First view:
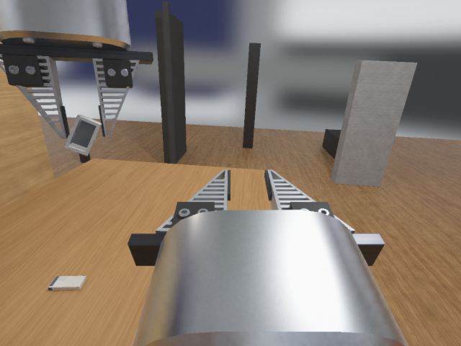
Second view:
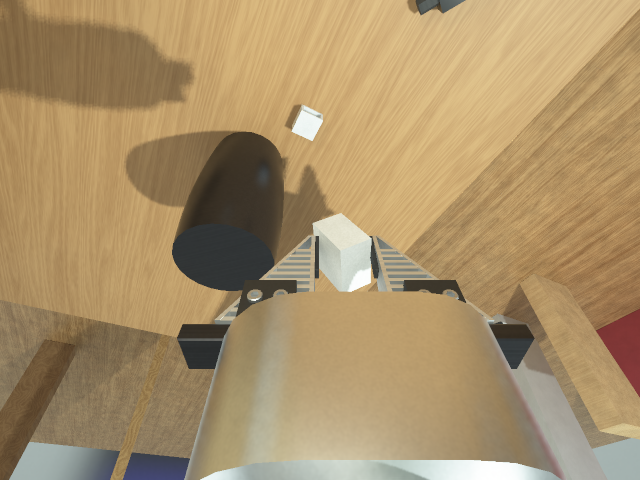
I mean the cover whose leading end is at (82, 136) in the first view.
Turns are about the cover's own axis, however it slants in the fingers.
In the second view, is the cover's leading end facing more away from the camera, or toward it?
away
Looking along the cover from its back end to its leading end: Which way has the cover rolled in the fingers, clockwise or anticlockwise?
anticlockwise
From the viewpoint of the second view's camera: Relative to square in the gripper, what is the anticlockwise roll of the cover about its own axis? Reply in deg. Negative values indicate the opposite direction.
28
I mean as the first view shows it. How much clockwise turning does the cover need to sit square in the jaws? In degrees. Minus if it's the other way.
-28
